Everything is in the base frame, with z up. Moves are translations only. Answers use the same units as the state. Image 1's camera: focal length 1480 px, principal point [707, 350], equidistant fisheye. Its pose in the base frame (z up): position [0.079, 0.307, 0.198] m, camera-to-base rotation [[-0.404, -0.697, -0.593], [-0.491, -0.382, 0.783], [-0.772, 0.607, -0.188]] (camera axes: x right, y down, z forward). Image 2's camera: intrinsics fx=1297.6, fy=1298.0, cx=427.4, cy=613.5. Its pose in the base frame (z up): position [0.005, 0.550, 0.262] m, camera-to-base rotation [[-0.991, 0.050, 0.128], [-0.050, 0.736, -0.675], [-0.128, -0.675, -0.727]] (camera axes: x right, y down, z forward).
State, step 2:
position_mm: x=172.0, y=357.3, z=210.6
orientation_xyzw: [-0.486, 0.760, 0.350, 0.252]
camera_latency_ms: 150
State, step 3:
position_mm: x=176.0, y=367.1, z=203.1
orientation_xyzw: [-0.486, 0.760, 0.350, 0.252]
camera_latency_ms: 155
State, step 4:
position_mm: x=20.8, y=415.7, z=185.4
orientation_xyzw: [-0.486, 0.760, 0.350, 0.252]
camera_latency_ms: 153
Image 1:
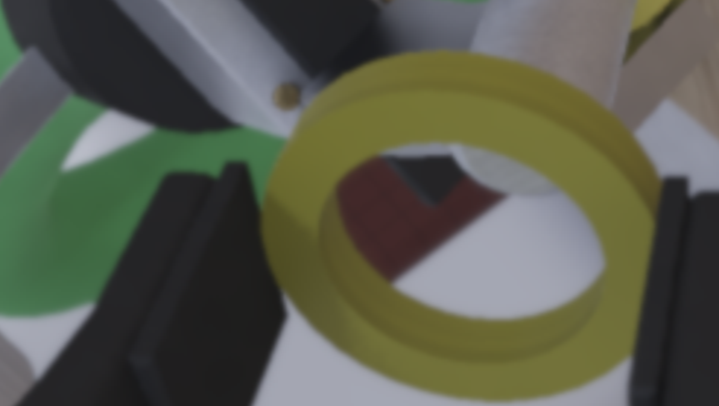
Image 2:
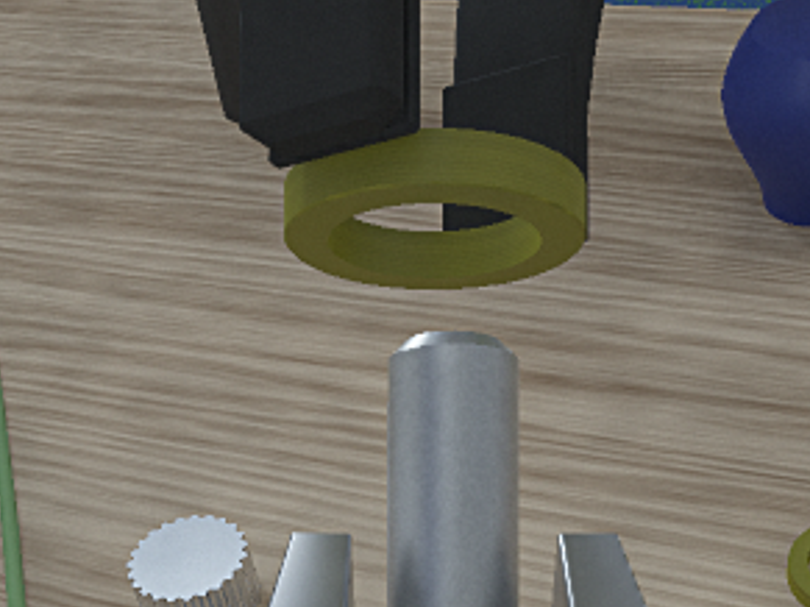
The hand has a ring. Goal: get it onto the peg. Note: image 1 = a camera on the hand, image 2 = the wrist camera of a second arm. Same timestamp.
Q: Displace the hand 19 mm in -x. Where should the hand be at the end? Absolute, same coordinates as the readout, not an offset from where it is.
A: x=1.8, y=415.7, z=185.4
